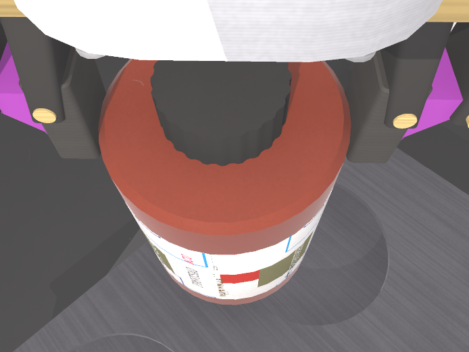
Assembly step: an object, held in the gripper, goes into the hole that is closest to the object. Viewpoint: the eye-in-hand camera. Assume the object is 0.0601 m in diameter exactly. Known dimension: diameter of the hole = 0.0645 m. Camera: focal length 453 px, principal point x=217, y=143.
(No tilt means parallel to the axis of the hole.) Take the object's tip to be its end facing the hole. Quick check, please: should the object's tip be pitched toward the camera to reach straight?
Yes

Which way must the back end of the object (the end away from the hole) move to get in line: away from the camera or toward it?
Away from the camera

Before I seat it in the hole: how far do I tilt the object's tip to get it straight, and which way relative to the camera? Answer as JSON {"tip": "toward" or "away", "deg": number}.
{"tip": "toward", "deg": 7.1}

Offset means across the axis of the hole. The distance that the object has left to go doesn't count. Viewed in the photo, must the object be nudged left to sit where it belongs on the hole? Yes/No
No
